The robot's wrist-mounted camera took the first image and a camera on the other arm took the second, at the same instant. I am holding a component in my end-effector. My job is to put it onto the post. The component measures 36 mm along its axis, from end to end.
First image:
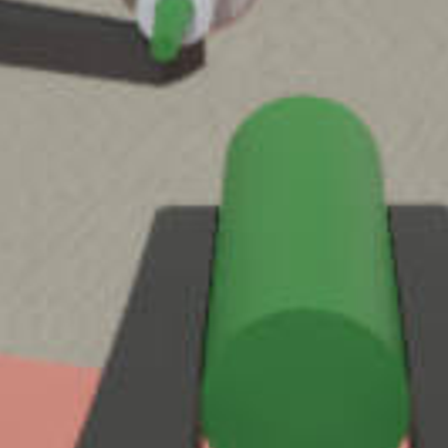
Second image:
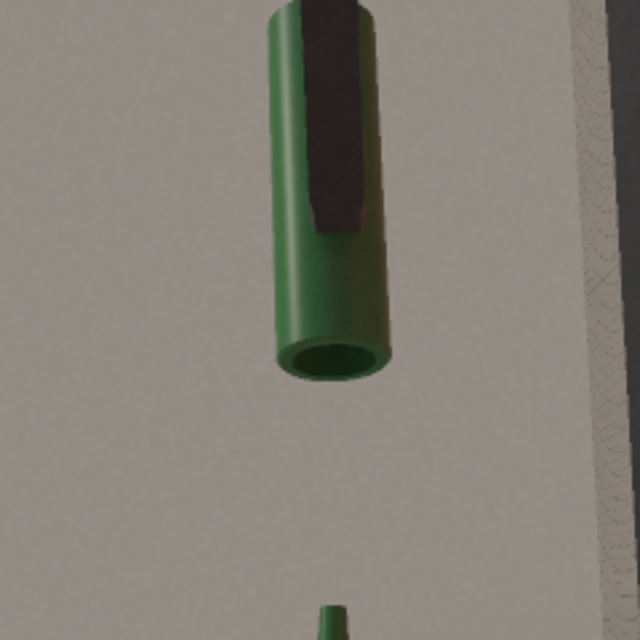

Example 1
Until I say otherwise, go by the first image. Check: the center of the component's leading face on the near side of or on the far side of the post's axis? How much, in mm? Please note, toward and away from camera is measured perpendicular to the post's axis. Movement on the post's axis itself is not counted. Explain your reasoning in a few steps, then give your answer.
The first image: leading end at (302, 168), post at (164, 48)
The second image: leading end at (334, 361), post at (333, 608)
Let g be the gap along the axis, d the offset away from the first image's camera, and s the offset to the right in the first image
s ≈ 11.7 mm
In the first image it looks 5.6 mm out along the axis: 0.32 g + 0.94 d - 0.1 s = 5.6
In the second image it looks 23.1 mm out along the axis: 0.98 g + 0.04 d - 0.22 s = 23.1
Solving: g = 26.3 mm, d = -1.7 mm
=> 1.7 mm to the near side
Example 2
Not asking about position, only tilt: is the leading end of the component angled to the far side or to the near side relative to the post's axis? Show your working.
If it were straight, the component would be seen about 22° from end-on
It's seen about 20° from end-on
Its tail end leans 22 - 20 = 2° to the near side, so its leading end points to the far side
=> far side
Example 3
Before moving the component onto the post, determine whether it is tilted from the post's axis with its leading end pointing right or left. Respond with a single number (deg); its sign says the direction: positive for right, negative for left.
-1
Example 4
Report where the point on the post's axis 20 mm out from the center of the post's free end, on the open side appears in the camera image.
(141, 135)
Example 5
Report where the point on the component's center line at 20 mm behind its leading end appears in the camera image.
(303, 282)
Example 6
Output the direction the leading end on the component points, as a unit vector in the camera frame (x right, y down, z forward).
[0.00, -0.22, 0.98]
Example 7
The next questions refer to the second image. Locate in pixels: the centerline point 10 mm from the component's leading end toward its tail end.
(330, 264)
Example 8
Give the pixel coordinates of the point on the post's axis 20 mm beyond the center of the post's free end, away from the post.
(333, 380)
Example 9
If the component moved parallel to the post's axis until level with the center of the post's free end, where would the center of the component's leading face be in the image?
(334, 637)
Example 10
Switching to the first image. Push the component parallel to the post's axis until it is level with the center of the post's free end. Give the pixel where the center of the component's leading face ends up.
(308, 48)
